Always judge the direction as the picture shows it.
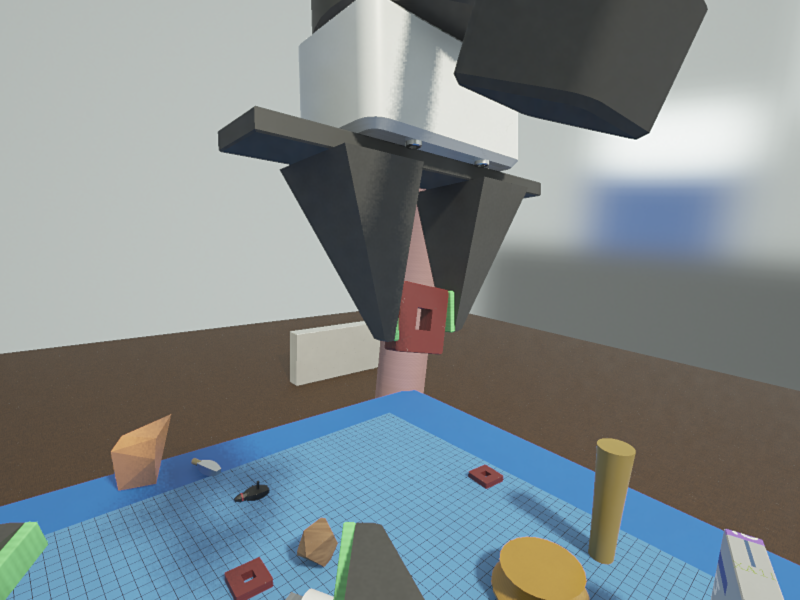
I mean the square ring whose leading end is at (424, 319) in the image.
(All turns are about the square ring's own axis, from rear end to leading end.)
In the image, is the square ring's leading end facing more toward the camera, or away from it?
Toward

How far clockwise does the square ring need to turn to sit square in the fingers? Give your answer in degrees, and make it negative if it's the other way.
-10

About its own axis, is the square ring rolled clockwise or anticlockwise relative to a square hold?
Clockwise
